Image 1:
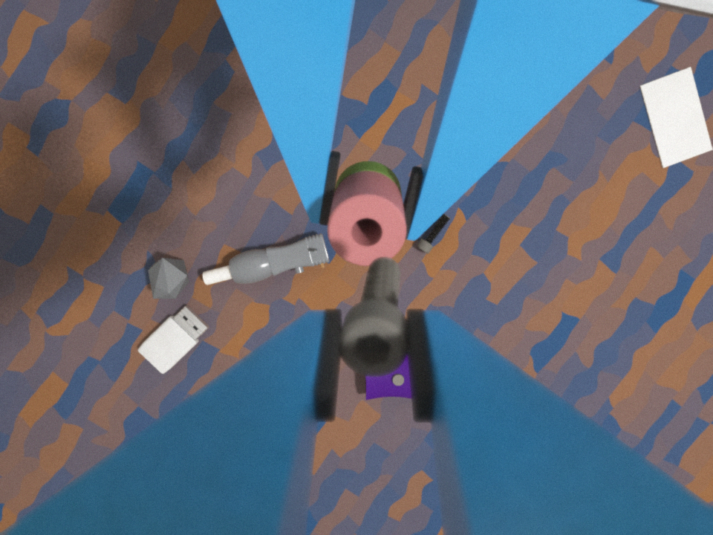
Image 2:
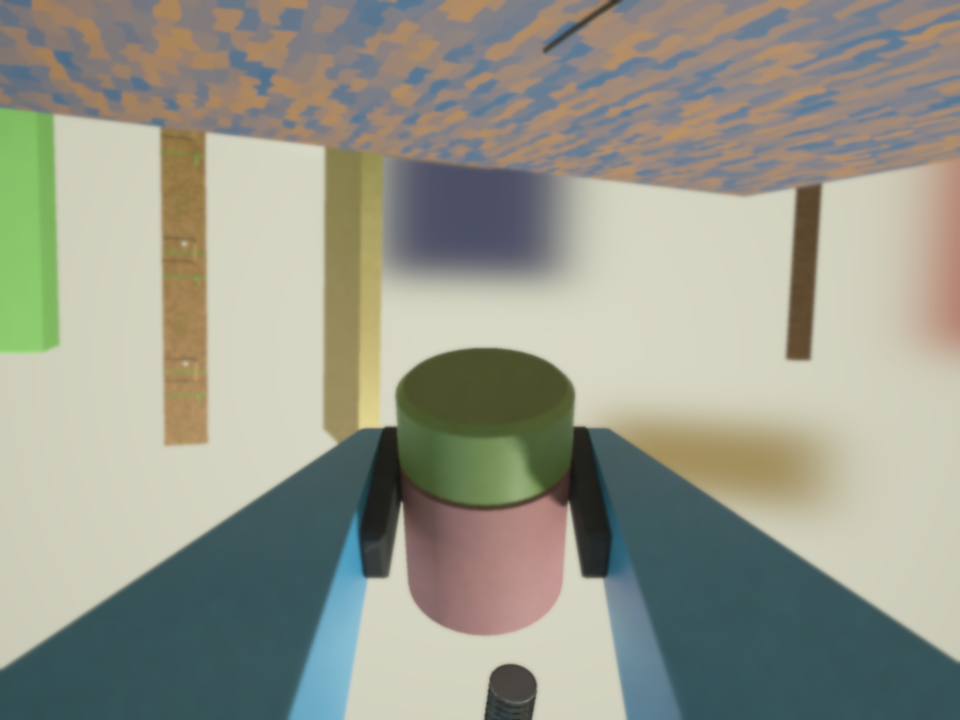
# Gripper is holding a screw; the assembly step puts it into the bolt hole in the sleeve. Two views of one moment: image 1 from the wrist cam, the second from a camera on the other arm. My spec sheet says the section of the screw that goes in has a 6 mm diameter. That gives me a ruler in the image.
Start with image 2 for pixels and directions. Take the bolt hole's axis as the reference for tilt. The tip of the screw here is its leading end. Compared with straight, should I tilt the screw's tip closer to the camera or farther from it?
Closer to the camera.
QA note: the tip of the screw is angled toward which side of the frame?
Right
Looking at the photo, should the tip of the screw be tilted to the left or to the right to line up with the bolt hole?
To the left.
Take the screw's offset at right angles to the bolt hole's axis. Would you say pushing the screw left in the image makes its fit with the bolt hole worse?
No
